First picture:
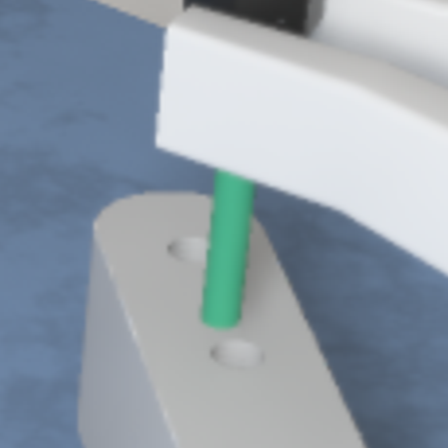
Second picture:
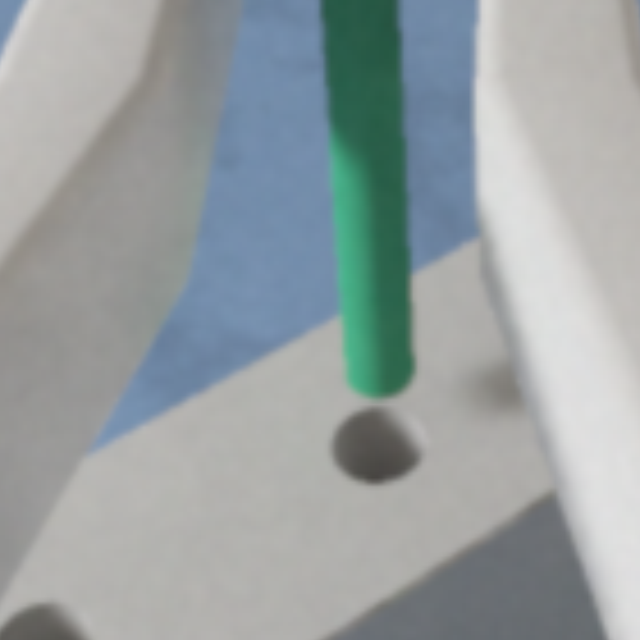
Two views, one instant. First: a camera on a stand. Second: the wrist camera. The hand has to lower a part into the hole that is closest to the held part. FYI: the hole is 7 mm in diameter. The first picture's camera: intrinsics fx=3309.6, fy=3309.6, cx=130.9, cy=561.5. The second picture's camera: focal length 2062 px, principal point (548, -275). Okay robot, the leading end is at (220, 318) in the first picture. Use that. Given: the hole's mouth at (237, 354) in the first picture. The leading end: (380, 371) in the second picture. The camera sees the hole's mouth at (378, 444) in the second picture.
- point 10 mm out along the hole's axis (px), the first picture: (245, 287)
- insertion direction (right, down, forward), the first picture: [-0.08, 0.82, 0.57]
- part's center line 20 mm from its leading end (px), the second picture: (369, 168)
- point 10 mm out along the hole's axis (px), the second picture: (372, 349)
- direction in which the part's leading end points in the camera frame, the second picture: [0.00, 0.86, 0.52]
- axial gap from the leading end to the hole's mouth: 4.3 mm
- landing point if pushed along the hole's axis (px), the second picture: (382, 411)
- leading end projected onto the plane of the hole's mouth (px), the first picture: (217, 347)

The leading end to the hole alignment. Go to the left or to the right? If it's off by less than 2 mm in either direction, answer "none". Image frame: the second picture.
none

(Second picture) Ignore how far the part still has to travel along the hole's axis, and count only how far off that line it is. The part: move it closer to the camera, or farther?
Closer

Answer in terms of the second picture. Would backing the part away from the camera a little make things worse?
Yes
